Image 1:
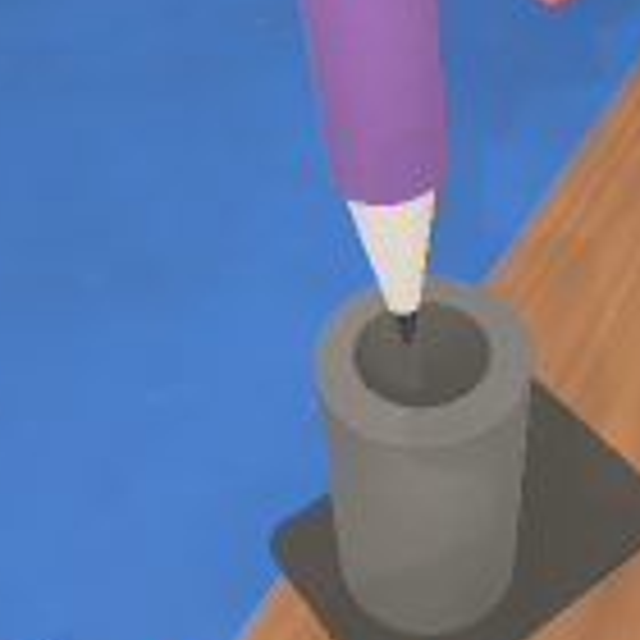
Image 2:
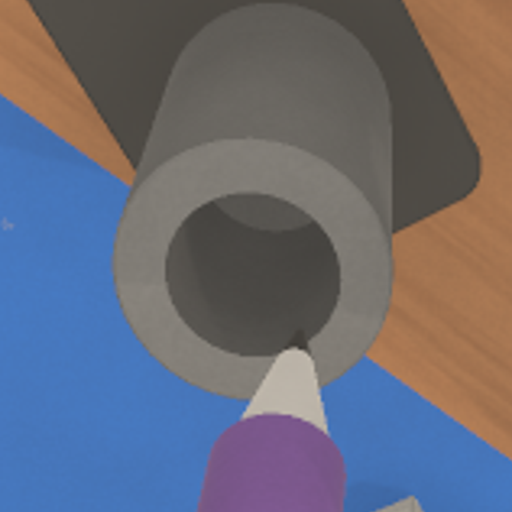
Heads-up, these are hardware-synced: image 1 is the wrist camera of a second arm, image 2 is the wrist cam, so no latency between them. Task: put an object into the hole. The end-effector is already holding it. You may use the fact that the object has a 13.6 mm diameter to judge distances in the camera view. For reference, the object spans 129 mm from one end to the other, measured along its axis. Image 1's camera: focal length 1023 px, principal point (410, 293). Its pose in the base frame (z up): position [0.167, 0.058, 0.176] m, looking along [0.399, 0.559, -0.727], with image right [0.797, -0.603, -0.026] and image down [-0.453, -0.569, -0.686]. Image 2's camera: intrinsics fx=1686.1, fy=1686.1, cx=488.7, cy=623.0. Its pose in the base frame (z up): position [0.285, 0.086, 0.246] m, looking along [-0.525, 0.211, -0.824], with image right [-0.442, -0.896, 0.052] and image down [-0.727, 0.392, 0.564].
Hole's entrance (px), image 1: (421, 352)
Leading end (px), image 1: (408, 340)
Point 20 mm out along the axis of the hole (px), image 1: (419, 254)
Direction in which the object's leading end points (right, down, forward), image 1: [0.08, 0.70, 0.71]
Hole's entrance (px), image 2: (253, 277)
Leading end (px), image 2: (299, 333)
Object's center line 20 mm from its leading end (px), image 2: (285, 424)
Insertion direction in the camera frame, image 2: [-0.05, -0.56, 0.82]
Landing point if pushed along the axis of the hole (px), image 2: (303, 299)
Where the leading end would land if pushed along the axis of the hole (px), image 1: (410, 385)

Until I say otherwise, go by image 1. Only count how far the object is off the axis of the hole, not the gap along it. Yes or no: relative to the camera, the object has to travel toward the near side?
No

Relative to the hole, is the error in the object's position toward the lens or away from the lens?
Toward the lens

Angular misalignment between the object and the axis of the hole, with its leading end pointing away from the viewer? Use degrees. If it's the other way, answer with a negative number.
-2

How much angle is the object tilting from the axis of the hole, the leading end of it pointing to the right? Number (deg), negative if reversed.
+3

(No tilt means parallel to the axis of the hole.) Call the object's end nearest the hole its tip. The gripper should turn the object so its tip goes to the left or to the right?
So the tip goes to the left.

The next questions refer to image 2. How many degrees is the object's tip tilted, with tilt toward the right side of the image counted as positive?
2°

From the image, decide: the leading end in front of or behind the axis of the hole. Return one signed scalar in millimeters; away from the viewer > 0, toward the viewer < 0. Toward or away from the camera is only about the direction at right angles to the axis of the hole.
+1.7

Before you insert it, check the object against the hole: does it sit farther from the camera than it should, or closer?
Farther

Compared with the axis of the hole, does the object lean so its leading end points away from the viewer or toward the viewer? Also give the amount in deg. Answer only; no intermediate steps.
3° toward

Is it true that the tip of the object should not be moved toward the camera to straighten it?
Yes
